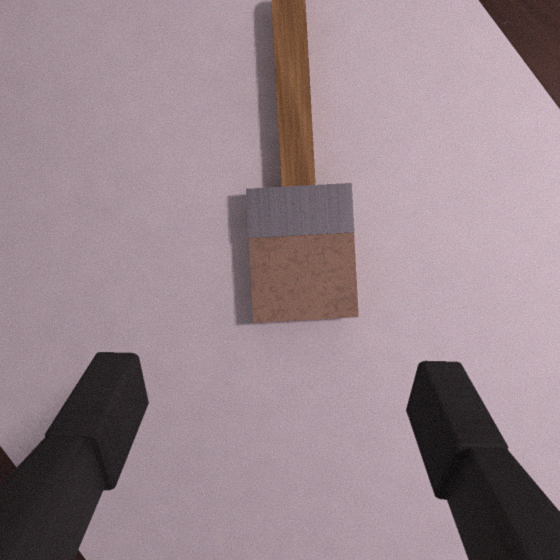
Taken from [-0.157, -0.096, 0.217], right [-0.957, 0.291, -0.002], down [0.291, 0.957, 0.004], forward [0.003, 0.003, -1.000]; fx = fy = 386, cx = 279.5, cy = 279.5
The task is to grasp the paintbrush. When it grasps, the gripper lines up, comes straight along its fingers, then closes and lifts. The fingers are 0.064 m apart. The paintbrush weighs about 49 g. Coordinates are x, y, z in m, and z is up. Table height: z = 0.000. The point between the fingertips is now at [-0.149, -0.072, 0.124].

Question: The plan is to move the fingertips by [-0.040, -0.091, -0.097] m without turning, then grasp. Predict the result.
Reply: The fingers miss it, and close on air.
